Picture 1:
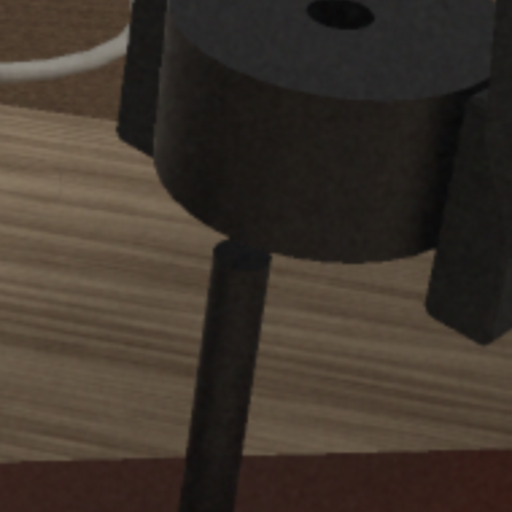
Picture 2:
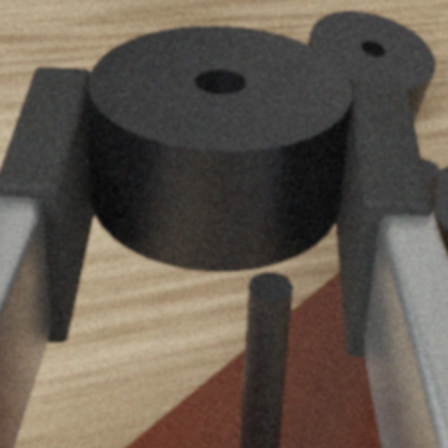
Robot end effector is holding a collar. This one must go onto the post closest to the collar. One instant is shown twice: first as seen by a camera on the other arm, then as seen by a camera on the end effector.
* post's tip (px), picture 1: (242, 254)
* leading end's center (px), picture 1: (319, 168)
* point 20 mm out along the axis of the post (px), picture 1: (266, 87)
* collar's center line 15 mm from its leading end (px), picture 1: (337, 34)
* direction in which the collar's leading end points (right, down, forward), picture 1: [-0.10, 0.92, 0.39]
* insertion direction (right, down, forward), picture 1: [-0.12, 0.92, 0.37]
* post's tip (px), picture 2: (270, 286)
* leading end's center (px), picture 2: (215, 195)
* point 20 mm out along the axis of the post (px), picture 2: (279, 166)
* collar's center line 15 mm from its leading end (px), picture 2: (219, 97)
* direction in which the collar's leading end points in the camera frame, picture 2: [-0.05, 0.89, 0.46]
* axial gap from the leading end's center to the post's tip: 14.6 mm
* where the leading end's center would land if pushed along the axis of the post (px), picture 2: (212, 281)
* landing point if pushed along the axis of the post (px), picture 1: (299, 291)

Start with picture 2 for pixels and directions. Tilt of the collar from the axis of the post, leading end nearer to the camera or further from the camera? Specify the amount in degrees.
nearer, 1.4°

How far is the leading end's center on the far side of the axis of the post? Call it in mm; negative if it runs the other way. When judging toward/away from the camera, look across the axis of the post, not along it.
0.3

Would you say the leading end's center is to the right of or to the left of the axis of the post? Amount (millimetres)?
left, 8.2 mm

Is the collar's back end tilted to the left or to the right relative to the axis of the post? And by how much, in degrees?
right, 0.2°

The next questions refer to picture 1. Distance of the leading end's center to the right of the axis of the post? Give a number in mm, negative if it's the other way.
6.5

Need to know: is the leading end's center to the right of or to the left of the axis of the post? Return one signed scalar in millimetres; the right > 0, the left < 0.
6.5
